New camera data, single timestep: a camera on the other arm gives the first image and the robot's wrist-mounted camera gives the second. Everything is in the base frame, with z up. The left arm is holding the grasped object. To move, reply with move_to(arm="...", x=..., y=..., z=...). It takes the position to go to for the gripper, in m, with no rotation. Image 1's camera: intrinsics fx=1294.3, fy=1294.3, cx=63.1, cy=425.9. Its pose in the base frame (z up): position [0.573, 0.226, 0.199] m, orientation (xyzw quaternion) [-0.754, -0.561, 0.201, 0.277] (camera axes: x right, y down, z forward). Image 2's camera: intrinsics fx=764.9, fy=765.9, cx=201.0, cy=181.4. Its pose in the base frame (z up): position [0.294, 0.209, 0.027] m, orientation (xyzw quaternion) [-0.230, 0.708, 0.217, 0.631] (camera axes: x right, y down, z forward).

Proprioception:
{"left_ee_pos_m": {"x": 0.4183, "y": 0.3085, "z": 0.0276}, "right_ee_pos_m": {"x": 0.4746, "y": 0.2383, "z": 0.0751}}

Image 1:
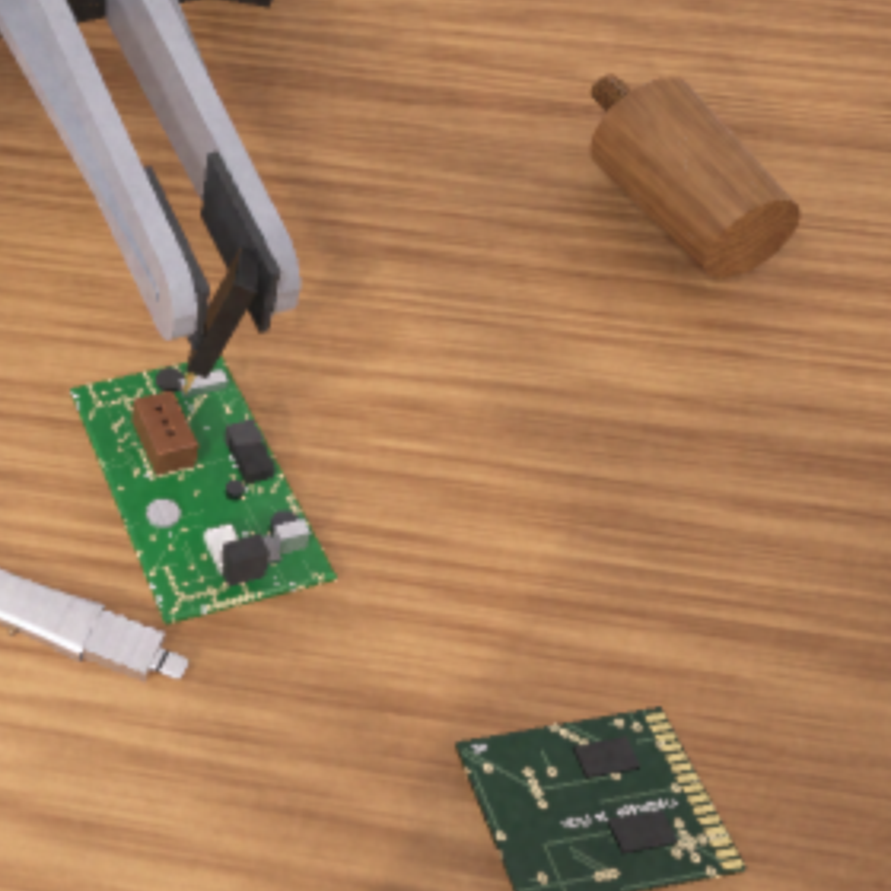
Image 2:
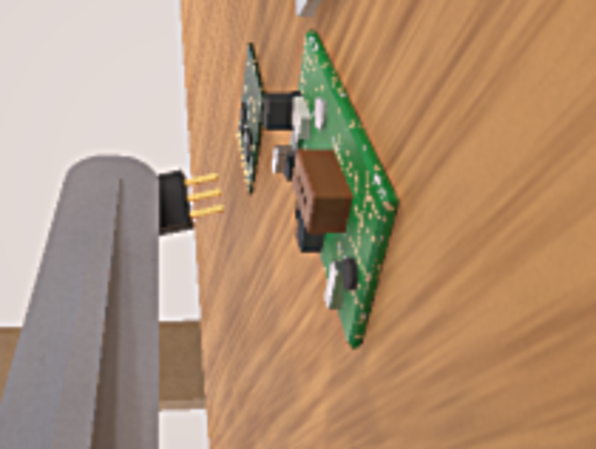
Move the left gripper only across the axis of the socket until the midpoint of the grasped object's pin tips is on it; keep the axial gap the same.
move_to(arm="left", x=0.4152, y=0.3061, z=0.0276)
